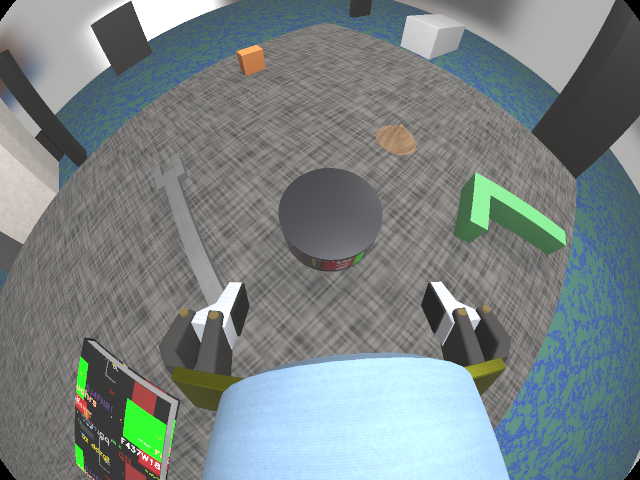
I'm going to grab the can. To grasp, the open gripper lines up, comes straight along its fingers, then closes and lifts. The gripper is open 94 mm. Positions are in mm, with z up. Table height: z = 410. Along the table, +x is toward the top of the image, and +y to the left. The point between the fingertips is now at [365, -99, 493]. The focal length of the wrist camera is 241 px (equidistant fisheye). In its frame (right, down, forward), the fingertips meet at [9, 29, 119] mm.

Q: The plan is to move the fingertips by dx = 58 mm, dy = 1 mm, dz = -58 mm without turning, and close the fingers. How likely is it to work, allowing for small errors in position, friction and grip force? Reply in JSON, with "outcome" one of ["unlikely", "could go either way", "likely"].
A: {"outcome": "likely"}
